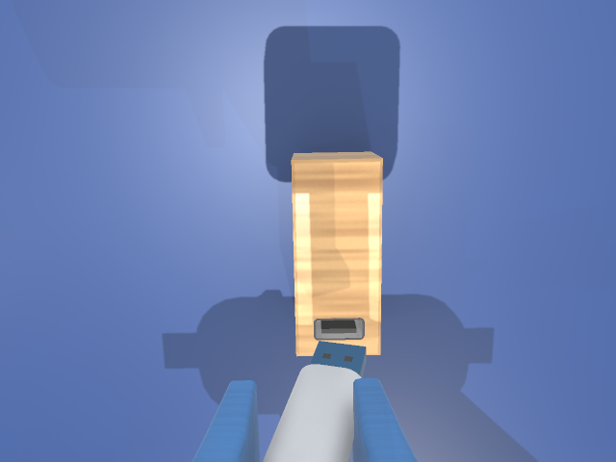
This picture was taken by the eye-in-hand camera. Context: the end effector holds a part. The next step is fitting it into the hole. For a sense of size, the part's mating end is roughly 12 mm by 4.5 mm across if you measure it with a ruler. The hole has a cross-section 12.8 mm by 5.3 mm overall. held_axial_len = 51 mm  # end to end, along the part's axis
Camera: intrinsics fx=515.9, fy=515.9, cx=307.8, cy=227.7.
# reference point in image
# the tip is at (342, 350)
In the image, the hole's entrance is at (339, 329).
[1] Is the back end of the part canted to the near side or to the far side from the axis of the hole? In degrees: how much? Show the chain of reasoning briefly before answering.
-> Tip at (342, 350)
30 mm back along its center line: (312, 443)
If it were straight, that would be at (352, 419)
The difference has a component of 23.6 px to the far side
At about 4.59 px/mm, that's 23.6 / 4.59 = 5.1 mm
Its back end leans asin(5.1 / 30) = 10° that way, so its tip points to the near side
=> far side, 10°
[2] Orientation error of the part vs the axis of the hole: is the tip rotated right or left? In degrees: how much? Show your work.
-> Tip at (342, 350)
30 mm back along its center line: (312, 443)
If it were straight, that would be at (352, 419)
The difference has a component of 44.2 px left
At about 5.13 px/mm, that's 44.2 / 5.13 = 8.6 mm
Its back end leans asin(8.6 / 30) = 17° that way, so its tip points right
=> right, 17°
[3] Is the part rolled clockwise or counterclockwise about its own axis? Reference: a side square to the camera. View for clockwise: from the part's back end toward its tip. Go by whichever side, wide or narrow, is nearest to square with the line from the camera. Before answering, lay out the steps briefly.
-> Across its tip, its midline runs from (319, 347) to (366, 353)
Square to the camera, that would run from (319, 342) to (365, 358)
So it's rolled about 15° counterclockwise
=> counterclockwise
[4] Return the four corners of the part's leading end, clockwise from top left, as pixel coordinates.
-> (318, 340), (366, 346), (366, 360), (319, 354)
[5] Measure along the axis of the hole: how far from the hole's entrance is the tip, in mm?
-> 12.6 mm
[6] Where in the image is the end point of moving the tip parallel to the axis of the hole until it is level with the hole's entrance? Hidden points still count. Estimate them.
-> (339, 329)
